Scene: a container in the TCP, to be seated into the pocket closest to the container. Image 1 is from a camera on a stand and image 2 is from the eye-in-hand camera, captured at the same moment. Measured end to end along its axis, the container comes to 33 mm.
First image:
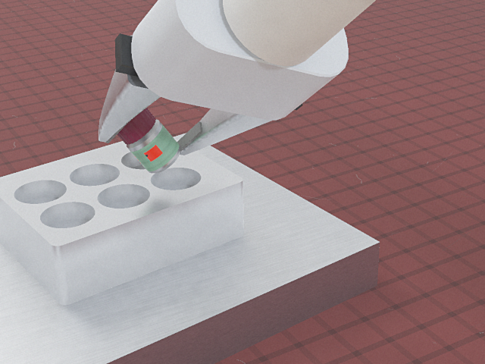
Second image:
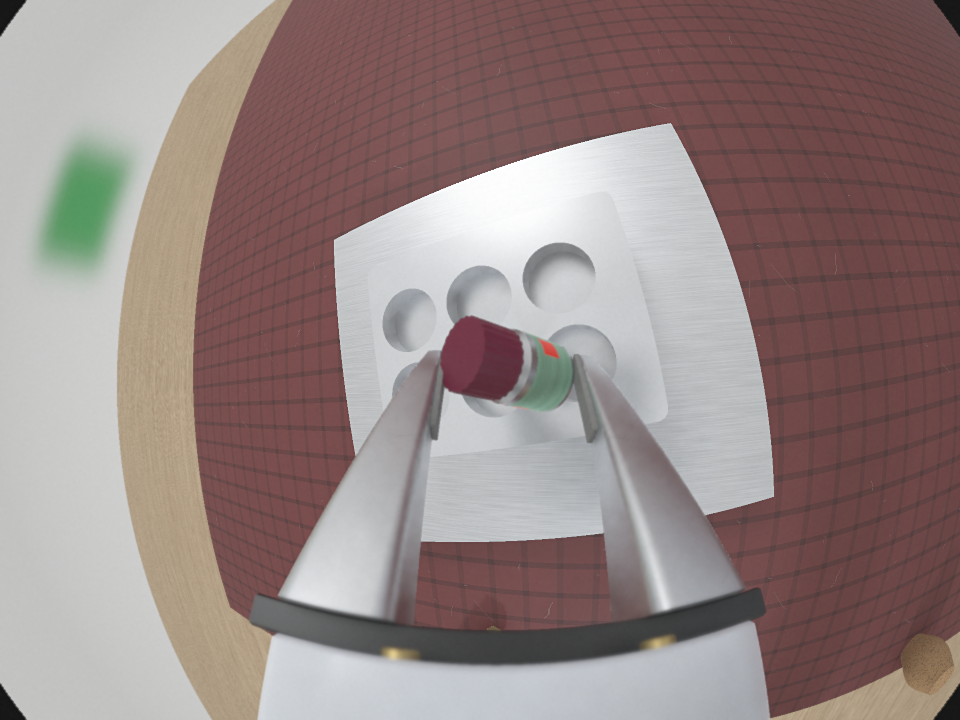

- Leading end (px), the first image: (166, 161)
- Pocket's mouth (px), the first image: (175, 178)
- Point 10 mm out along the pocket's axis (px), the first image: (174, 160)
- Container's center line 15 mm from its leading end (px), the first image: (147, 139)
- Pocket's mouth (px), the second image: (577, 363)
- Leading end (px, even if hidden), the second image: (552, 378)
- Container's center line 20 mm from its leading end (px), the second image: (501, 364)
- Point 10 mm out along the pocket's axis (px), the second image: (574, 361)
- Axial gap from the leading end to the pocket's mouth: 13 mm
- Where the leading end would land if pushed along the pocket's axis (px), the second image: (559, 379)
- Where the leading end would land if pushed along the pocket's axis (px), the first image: (168, 185)
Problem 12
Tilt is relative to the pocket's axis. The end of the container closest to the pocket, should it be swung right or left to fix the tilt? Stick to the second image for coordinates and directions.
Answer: It should be swung left.
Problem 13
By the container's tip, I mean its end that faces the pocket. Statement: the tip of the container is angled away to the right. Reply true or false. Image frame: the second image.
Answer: true
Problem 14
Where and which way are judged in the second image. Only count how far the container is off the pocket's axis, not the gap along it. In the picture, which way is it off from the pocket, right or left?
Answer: left
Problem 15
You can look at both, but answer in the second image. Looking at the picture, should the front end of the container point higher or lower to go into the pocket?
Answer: higher
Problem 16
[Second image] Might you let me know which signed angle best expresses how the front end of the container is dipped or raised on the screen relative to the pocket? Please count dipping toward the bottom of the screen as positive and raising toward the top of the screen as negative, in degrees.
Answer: +10°
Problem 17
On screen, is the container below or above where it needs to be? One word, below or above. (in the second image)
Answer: below
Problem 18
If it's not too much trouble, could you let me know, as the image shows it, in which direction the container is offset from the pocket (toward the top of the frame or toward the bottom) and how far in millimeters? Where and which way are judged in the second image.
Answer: Toward the bottom of the frame, 5 mm
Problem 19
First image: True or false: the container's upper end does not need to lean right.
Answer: false
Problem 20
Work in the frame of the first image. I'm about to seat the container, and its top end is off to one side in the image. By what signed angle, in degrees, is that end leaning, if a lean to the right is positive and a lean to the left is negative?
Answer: -34°
